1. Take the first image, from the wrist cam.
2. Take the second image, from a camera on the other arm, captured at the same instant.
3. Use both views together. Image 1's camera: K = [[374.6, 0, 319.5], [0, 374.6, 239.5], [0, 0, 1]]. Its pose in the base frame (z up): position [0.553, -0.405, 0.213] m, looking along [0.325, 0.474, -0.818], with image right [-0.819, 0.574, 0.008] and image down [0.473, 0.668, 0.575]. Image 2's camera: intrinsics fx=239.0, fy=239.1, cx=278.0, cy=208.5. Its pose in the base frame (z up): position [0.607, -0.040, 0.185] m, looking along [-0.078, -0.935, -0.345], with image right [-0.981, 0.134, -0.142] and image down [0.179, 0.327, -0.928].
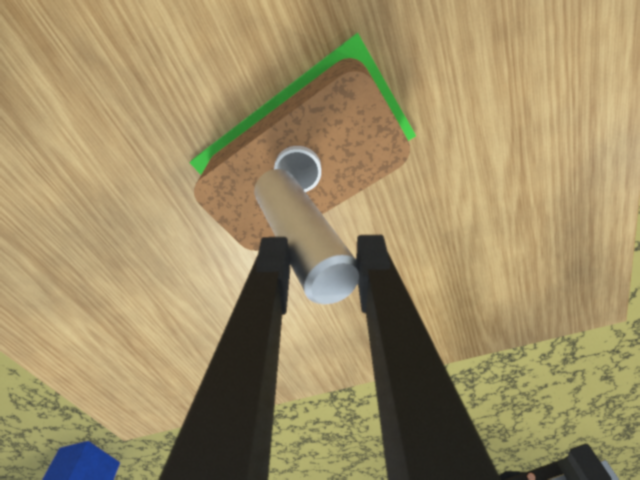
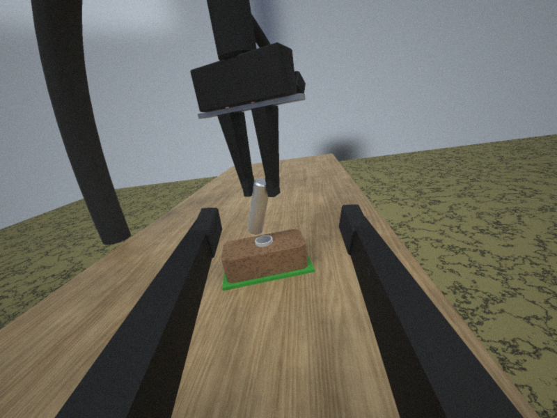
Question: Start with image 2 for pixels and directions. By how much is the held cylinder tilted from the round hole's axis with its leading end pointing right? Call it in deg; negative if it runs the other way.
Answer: -17
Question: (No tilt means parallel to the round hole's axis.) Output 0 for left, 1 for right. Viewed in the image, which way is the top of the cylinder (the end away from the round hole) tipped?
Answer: 1
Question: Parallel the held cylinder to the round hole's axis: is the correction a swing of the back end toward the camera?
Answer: no
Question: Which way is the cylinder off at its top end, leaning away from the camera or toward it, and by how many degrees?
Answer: Toward the camera, 13°
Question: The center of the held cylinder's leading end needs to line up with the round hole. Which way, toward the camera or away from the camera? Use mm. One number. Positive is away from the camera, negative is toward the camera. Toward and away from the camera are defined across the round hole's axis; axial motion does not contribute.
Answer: -4.6
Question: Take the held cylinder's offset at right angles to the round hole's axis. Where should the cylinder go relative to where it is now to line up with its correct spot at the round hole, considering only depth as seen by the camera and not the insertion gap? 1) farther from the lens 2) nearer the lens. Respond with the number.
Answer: 2
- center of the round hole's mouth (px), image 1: [297, 171]
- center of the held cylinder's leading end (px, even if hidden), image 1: [274, 187]
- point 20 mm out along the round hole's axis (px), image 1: [295, 189]
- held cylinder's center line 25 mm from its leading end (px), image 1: [290, 212]
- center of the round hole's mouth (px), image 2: [263, 239]
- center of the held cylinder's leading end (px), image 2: [254, 230]
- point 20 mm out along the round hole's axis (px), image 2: [261, 226]
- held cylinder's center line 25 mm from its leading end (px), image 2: [257, 215]
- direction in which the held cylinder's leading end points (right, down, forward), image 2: [-0.18, 0.85, 0.50]
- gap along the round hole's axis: 13.7 mm
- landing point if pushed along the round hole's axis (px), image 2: [256, 239]
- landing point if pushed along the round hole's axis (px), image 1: [277, 175]
